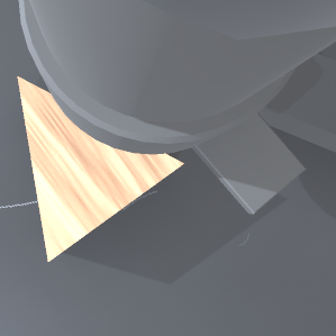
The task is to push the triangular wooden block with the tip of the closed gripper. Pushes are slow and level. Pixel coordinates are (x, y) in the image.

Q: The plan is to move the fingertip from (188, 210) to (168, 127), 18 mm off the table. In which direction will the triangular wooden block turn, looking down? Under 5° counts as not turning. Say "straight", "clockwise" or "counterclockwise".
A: counterclockwise
